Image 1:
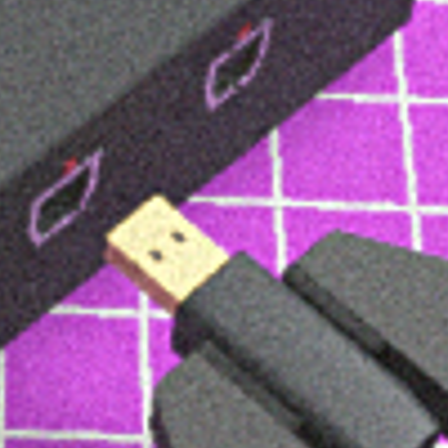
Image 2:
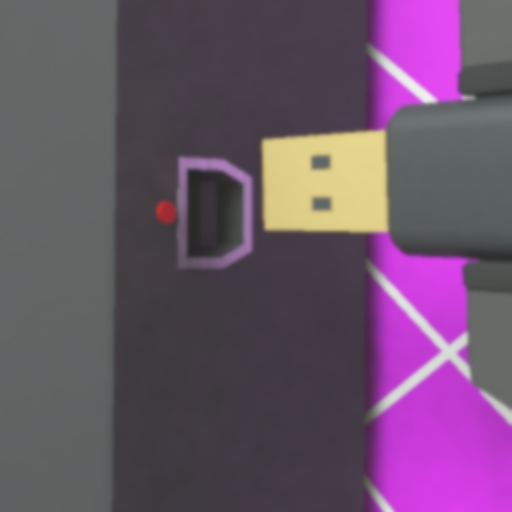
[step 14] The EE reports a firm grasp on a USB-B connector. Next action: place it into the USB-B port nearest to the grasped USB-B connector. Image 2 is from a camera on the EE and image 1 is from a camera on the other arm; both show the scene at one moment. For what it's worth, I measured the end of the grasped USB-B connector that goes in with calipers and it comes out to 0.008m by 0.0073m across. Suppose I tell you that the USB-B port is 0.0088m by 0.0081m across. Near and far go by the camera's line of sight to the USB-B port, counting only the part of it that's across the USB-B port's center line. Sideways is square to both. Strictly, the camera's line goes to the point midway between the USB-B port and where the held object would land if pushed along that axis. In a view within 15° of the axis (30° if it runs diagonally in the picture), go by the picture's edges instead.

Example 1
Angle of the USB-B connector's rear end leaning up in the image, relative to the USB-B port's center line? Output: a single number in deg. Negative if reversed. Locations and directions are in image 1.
0.0
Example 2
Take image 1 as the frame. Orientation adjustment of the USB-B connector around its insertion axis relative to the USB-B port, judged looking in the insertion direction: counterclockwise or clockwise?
clockwise
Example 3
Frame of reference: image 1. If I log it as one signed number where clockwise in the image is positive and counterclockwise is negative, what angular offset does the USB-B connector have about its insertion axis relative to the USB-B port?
-2.8°
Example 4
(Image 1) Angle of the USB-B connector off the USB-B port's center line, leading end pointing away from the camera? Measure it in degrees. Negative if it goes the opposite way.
0.0
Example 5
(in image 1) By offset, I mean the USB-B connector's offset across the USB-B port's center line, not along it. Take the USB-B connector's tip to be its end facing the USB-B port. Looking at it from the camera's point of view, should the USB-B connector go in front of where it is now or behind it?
front
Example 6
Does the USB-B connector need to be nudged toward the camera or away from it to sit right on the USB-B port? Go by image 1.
Toward it
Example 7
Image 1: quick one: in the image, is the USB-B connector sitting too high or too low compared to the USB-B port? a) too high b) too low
a
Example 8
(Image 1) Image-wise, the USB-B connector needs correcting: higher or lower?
Lower
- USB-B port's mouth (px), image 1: x=63, y=202
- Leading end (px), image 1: x=129, y=232
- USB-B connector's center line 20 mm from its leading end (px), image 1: x=257, y=343
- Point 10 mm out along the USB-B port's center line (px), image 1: x=125, y=256
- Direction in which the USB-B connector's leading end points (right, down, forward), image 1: [-0.71, -0.56, 0.41]
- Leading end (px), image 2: x=289, y=183
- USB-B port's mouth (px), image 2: x=215, y=213
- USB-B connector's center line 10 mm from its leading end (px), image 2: x=400, y=180
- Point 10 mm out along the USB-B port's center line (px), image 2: x=309, y=214
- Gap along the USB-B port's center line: 7.9 mm
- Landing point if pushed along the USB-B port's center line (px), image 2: x=217, y=186
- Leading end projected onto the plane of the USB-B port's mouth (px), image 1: x=80, y=189
